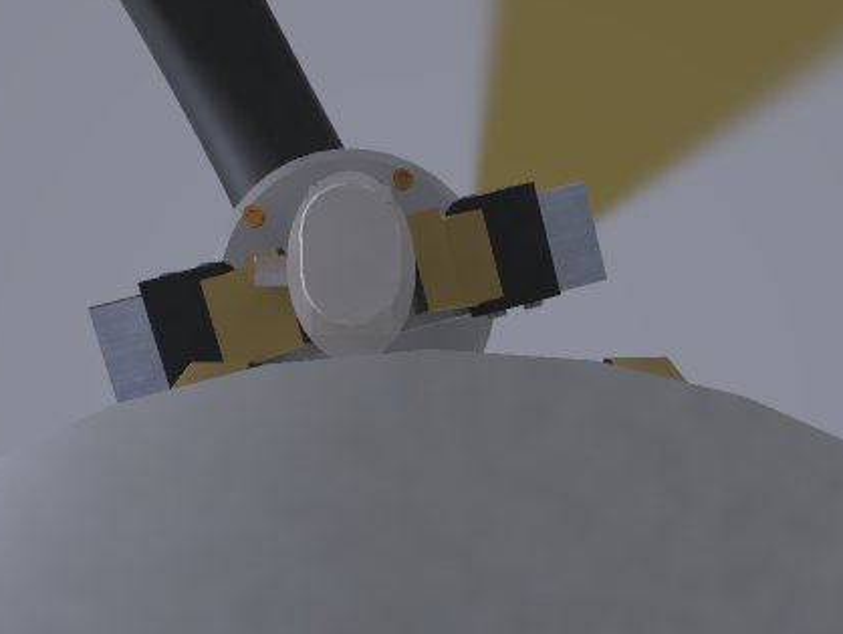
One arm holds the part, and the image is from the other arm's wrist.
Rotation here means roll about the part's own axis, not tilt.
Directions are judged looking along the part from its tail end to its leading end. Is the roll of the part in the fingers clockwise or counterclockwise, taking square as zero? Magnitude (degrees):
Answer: Counterclockwise, 14°
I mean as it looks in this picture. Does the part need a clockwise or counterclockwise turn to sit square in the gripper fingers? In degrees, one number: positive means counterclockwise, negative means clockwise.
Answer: 14
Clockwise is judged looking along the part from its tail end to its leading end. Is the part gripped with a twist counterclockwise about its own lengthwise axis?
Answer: Yes
